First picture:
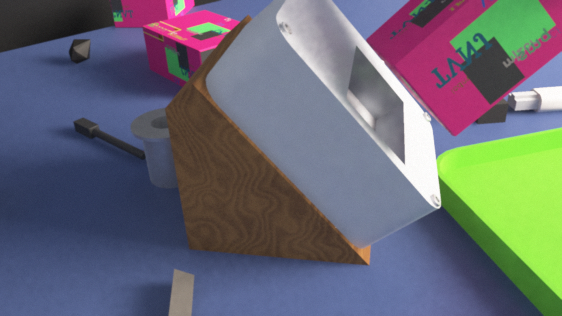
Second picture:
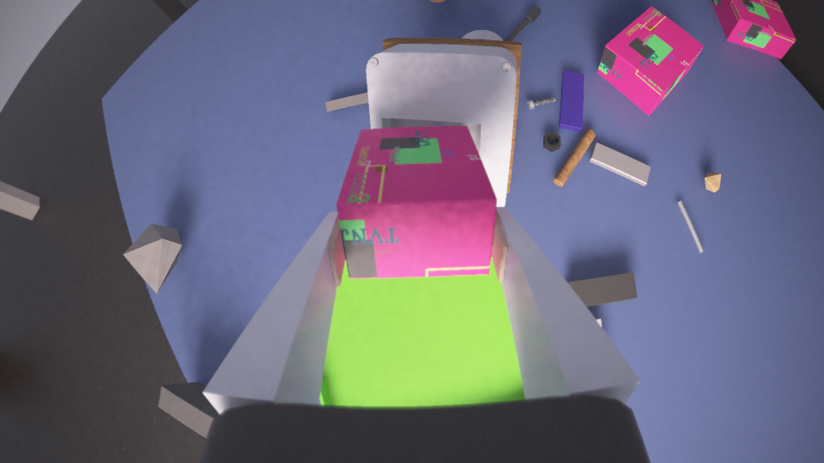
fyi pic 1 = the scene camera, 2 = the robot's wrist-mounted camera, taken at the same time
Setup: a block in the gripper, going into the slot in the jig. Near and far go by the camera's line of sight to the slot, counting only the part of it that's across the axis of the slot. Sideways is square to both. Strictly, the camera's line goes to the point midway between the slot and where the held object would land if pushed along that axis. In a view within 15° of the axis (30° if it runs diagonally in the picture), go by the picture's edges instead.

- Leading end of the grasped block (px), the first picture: [405, 84]
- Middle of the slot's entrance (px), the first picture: [378, 100]
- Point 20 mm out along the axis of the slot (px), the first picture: [417, 74]
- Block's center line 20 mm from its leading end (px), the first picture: [443, 51]
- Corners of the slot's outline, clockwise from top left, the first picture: [356, 45], [403, 102], [405, 166], [346, 98]
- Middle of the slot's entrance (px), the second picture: [430, 149]
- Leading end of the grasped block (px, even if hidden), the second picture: [415, 156]
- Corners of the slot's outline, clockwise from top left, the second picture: [381, 117], [481, 124], [477, 181], [385, 172]
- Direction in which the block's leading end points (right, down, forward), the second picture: [0.01, -0.57, 0.82]
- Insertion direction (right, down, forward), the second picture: [0.28, -0.57, 0.77]
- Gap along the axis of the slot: 14.7 mm
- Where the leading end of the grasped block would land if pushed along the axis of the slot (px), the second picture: [421, 146]
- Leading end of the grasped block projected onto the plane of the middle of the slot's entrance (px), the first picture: [376, 103]
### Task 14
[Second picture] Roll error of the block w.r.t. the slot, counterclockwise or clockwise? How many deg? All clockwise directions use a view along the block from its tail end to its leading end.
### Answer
0 deg
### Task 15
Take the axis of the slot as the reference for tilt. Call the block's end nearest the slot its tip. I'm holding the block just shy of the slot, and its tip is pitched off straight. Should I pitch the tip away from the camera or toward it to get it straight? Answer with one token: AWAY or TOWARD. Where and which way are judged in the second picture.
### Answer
TOWARD
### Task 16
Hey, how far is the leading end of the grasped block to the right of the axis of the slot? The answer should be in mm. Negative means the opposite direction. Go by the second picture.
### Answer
-5.7
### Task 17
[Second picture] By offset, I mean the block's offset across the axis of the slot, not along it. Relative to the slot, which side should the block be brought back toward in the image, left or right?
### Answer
Right
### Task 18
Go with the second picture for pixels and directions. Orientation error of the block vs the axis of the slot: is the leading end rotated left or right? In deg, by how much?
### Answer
13 deg left
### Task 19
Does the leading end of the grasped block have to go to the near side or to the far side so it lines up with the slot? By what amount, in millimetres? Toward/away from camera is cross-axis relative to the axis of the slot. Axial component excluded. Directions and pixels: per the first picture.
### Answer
5.8 mm to the far side
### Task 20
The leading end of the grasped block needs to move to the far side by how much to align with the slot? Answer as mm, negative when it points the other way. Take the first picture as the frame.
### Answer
5.8
